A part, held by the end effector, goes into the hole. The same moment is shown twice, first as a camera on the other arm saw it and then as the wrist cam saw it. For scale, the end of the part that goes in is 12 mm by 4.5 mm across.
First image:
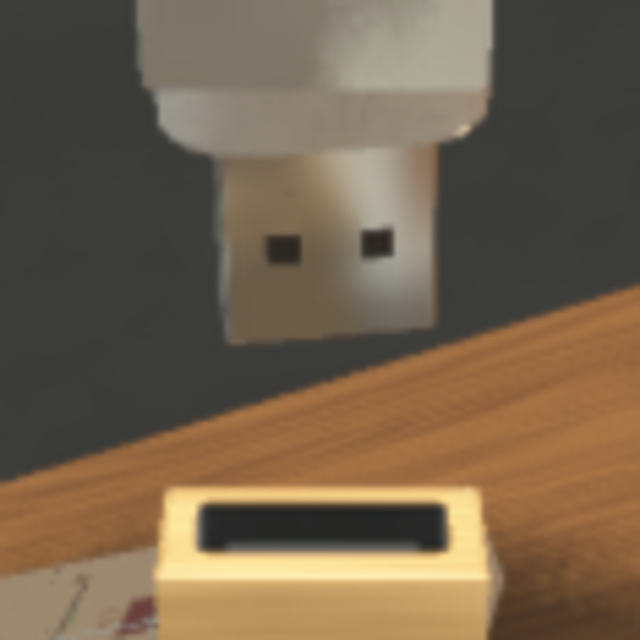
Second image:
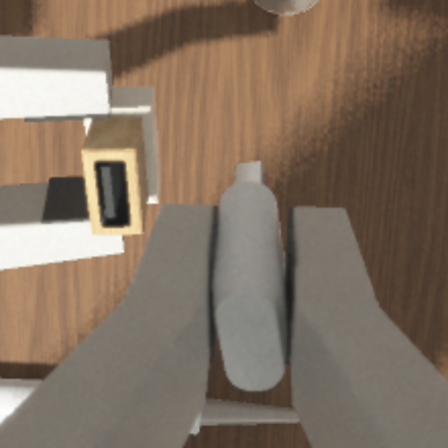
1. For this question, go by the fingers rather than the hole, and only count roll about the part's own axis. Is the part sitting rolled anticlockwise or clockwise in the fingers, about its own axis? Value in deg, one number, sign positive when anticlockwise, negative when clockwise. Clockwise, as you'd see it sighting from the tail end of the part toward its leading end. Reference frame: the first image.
9
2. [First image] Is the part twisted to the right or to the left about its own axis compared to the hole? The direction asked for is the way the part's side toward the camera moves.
right
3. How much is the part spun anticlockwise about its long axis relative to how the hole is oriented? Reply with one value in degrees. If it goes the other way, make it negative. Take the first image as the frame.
7
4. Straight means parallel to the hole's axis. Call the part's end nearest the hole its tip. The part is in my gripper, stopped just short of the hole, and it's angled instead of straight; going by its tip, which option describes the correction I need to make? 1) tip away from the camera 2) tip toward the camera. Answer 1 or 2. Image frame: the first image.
2
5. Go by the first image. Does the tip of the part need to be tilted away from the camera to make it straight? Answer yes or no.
no
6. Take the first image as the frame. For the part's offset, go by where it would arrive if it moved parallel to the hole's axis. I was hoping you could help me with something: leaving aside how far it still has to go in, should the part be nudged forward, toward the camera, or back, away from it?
forward
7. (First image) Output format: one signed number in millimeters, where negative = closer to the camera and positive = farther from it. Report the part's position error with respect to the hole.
23.2
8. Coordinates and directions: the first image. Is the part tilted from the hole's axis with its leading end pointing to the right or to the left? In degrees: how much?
1° right
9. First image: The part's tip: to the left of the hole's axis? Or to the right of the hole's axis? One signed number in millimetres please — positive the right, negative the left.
0.2
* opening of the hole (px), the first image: (322, 526)
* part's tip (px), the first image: (326, 320)
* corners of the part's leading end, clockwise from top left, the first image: (220, 310), (421, 295), (434, 331), (227, 346)
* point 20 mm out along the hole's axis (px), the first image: (322, 134)
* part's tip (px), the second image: (253, 194)
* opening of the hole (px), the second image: (113, 194)
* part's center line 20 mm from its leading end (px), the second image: (252, 260)
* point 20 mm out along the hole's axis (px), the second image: (97, 262)
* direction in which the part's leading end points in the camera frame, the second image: [0.01, -0.51, 0.86]
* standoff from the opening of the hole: 0.4 mm
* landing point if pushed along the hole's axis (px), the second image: (253, 193)
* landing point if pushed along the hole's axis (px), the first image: (326, 326)
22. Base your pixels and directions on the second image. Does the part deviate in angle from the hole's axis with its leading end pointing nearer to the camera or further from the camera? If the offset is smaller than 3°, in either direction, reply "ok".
ok
